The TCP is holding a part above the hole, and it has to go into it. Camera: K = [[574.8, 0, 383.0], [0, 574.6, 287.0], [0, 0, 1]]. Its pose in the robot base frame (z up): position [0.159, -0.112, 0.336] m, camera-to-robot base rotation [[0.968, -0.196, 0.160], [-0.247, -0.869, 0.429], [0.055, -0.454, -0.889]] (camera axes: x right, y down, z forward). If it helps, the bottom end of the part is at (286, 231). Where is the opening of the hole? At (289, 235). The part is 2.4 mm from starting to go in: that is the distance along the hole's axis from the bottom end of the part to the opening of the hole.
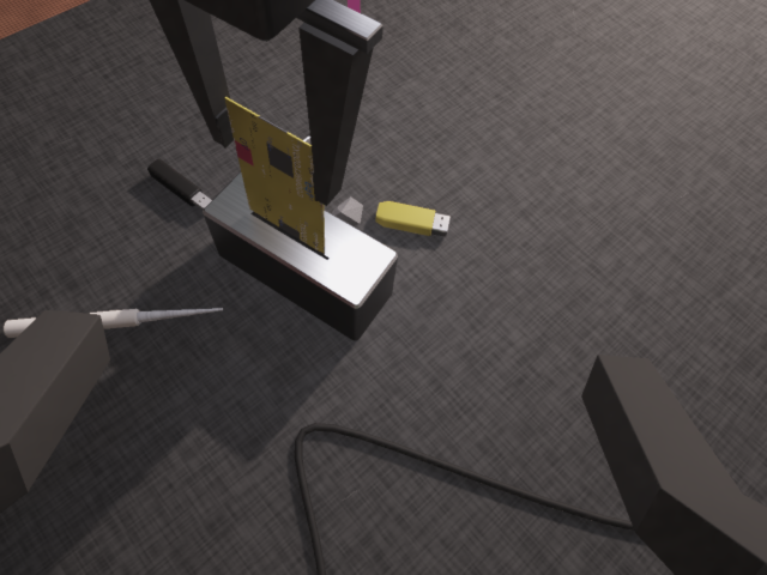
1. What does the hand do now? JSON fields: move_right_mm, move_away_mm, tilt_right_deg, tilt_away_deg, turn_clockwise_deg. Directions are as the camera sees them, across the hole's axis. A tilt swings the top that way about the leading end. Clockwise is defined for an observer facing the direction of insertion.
{"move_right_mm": 1.2, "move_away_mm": -1.9, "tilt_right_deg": -1, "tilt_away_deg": -1, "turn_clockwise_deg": 0}
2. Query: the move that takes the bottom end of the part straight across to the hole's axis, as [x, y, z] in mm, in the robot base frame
[1.2, -1.9, 0.0]
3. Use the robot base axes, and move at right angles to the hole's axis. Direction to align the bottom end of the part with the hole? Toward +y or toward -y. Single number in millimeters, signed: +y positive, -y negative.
-1.9
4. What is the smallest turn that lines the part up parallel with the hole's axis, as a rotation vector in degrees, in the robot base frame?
[1, -1, 0]
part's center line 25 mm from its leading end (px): (283, 205)
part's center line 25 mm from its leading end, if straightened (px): (282, 205)
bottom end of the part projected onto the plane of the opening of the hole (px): (287, 233)
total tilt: 1°
